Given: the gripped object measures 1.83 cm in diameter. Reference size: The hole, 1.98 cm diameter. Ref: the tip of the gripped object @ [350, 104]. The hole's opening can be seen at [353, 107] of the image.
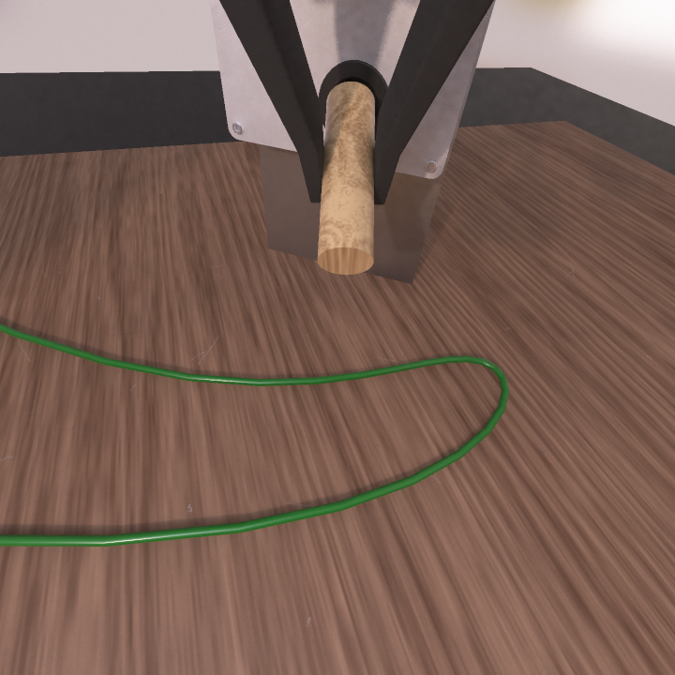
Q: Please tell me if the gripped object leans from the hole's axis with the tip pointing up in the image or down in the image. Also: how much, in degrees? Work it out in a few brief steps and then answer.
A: Tip at [350, 104]
50 mm back along its center line: [346, 219]
If it were straight, that would be at [304, 154]
The difference has a component of 68.1 px down in the image
At about 3.12 px/mm, that's 68.1 / 3.12 = 21.8 mm
Its back end leans asin(21.8 / 50) = 26° that way, so its tip points up in the image
=> up, 26°
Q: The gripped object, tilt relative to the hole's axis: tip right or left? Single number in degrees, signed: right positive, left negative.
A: -13
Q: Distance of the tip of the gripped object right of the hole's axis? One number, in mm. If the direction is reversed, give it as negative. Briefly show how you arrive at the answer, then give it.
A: Tip at [350, 104], hole at [353, 107]
Gap along the axis ≈ 13.2 mm
Pushed straight in, it lands at [359, 95]
Its miss has a component of 5.8 px right
Scale that way ≈ 2.38 px/mm
Offset = 5.8 / 2.38 = 2.4 mm
=> +2.4
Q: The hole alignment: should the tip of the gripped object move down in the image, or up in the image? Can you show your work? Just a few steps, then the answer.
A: Tip at [350, 104], hole at [353, 107]
Gap along the axis ≈ 13.2 mm
Pushed straight in, it lands at [359, 95]
Its miss has a component of 12.9 px up in the image
Scale that way ≈ 2.85 px/mm
Offset = 12.9 / 2.85 = 4.5 mm
=> down
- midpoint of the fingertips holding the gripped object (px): [348, 182]
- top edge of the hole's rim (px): [354, 78]
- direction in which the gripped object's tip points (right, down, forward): [0.04, -0.96, 0.28]
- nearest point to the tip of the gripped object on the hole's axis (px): [344, 117]
